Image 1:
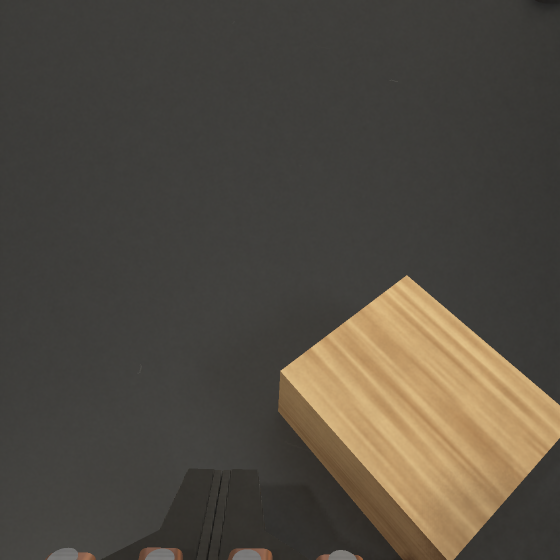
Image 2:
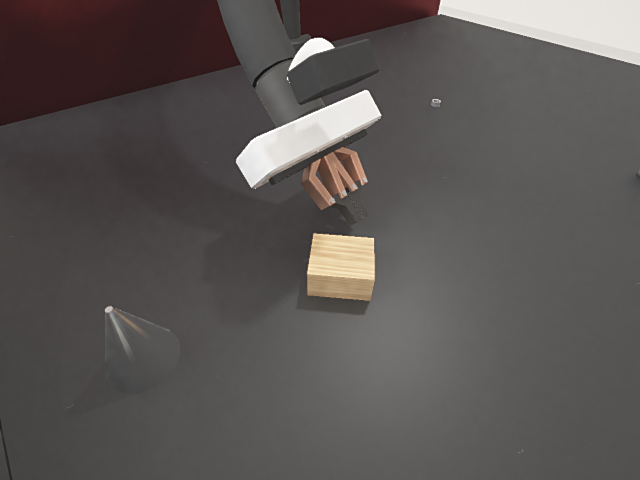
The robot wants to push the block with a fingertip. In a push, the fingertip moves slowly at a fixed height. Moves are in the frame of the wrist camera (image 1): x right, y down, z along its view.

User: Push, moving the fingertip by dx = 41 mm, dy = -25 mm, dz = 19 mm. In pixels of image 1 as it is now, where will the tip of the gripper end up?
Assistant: (392, 363)

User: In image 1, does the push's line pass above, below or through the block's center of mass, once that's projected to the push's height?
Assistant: Above it

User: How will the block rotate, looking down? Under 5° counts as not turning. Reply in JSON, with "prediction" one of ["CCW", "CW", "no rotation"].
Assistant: {"prediction": "CW"}
